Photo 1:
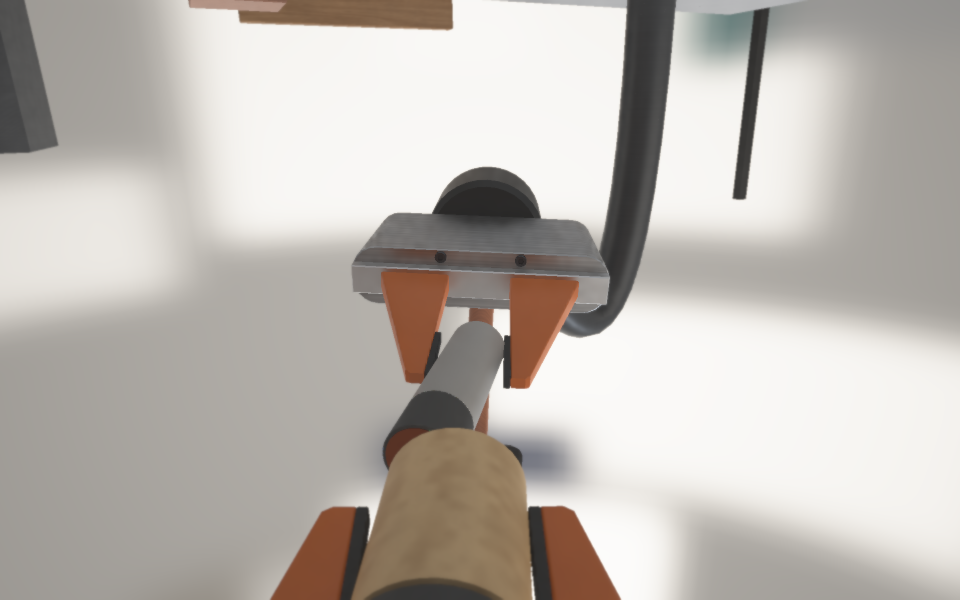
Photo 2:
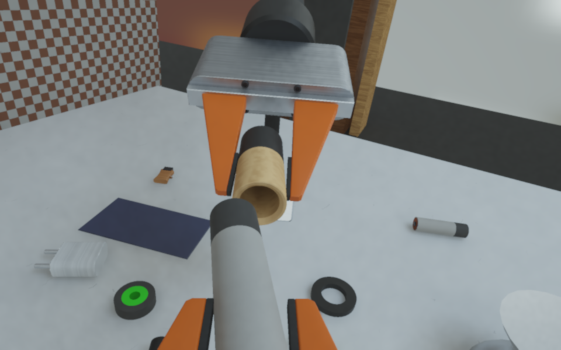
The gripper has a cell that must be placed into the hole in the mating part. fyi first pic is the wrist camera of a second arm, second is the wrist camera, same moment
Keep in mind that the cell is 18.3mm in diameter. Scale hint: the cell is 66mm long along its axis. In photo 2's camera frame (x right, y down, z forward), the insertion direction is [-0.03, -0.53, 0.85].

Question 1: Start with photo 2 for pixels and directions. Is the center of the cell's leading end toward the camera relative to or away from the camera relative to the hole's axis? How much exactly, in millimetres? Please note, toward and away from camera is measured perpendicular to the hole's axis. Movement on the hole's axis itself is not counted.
10.5 mm toward
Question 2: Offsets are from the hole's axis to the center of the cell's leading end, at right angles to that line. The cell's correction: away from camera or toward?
Away from the camera.
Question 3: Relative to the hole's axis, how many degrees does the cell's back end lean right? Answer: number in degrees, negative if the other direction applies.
+10
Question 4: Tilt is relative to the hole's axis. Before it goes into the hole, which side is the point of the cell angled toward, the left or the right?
It's angled toward the left.
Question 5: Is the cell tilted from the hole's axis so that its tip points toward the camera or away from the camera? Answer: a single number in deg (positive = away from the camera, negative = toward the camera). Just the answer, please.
+1
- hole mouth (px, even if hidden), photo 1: [456, 486]
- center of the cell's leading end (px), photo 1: [419, 459]
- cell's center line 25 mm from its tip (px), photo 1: [447, 405]
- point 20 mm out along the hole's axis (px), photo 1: [463, 426]
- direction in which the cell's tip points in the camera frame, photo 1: [-0.20, 0.33, -0.92]
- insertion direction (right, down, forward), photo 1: [-0.04, 0.35, -0.93]
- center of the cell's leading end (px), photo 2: [233, 216]
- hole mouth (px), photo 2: [259, 204]
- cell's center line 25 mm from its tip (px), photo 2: [239, 263]
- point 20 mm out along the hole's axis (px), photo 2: [258, 233]
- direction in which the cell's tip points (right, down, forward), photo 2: [-0.20, -0.52, 0.83]
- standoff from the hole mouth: 22.7 mm
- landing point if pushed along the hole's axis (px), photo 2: [237, 184]
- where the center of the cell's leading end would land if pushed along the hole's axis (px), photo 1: [404, 531]
